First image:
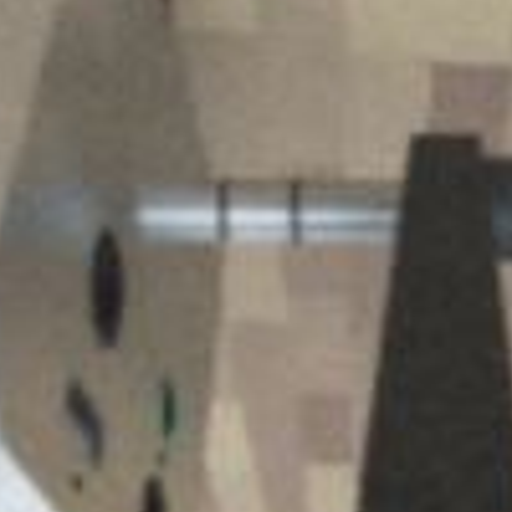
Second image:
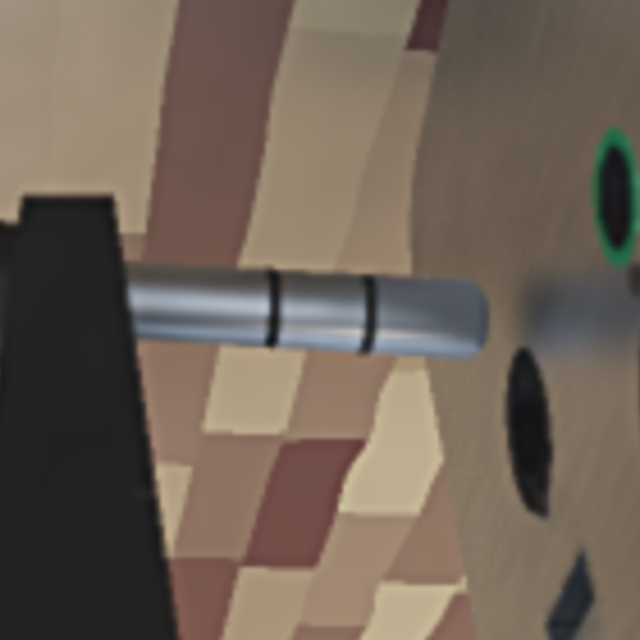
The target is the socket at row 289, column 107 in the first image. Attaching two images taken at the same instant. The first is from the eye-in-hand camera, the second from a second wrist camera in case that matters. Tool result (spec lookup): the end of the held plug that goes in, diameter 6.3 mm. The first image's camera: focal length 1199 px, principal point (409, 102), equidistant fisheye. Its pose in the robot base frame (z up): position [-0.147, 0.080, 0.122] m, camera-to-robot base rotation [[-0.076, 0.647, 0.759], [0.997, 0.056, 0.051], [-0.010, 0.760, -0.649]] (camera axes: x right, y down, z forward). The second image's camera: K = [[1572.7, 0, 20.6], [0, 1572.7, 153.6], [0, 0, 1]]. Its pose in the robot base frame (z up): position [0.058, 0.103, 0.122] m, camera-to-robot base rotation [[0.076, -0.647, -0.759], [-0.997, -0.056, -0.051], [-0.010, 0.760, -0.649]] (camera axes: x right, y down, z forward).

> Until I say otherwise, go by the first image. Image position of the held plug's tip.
(137, 209)

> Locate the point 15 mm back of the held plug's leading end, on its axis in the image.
(277, 210)

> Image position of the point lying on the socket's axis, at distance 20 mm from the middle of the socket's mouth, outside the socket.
(301, 289)

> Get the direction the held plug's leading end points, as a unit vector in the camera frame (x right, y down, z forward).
[-1.00, 0.00, -0.04]

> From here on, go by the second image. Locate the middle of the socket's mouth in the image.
(528, 429)

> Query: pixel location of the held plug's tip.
(481, 320)

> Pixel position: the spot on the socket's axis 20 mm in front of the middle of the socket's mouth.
(262, 434)

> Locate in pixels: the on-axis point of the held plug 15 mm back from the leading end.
(294, 309)

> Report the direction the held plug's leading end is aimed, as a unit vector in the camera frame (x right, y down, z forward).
[1.00, 0.06, -0.01]

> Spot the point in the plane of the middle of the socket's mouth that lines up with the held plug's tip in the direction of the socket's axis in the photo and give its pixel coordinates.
(503, 320)

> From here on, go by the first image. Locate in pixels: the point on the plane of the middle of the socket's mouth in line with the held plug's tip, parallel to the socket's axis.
(121, 209)

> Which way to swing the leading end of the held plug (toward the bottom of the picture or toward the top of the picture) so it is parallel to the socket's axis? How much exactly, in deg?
1° down

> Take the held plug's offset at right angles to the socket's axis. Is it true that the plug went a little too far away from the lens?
Yes

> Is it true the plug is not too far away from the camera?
No

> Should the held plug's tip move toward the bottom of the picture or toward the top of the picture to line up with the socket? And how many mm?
8.3 mm down

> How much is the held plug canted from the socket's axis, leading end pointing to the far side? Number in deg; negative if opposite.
-5

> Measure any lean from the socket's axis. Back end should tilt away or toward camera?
toward

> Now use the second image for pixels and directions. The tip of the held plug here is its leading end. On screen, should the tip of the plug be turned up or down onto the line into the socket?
up

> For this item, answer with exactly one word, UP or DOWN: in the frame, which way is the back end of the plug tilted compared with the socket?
UP
